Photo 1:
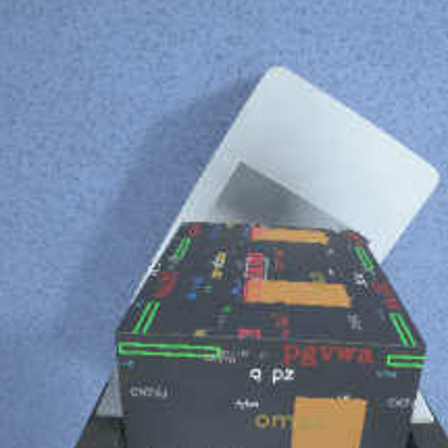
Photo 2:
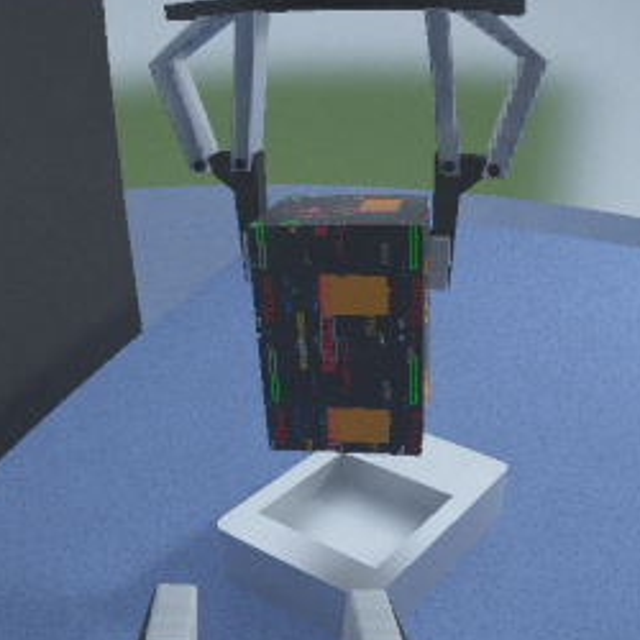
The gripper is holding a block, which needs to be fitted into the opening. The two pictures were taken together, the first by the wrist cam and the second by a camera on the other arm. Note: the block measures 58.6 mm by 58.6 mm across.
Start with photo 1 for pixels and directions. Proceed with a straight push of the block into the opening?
No. Twist the block 28° clockwise, as seen from its back end. Then guide it straight in.
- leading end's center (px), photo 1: [266, 306]
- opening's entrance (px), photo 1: [266, 264]
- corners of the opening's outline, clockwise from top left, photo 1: [240, 161], [370, 240], [289, 354], [164, 289]
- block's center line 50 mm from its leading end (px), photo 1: [265, 376]
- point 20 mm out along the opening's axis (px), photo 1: [268, 280]
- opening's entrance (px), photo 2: [357, 503]
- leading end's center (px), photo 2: [354, 417]
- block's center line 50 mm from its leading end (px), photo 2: [349, 303]
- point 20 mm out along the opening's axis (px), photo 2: [357, 466]
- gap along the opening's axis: 4.43 cm
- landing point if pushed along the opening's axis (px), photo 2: [353, 504]
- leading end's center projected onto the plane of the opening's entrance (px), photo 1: [262, 265]
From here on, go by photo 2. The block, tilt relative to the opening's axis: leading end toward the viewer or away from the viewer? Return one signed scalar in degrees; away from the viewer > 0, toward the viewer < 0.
-1
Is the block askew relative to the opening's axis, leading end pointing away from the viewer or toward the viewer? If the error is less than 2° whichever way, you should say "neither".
neither
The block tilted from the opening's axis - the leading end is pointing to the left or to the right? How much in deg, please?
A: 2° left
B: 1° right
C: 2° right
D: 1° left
C
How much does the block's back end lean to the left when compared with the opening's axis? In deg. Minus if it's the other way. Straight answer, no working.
2
